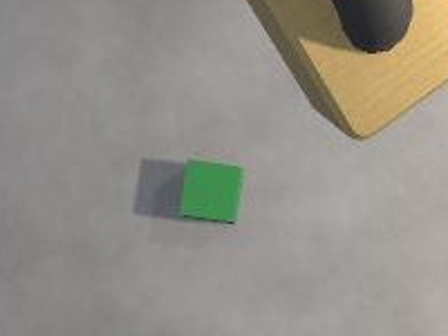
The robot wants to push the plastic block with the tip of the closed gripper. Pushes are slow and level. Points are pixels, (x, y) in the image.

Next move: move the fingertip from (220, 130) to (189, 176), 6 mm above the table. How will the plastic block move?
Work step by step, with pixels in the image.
In the image, it goes mostly down.
The center of mass is at (212, 192).
The push's line passes left of the center of mass.
Pushing down, left of the center of mass, turns it counterclockwise.
Answer: It slides, and turns counterclockwise by about 40° (seen from above).
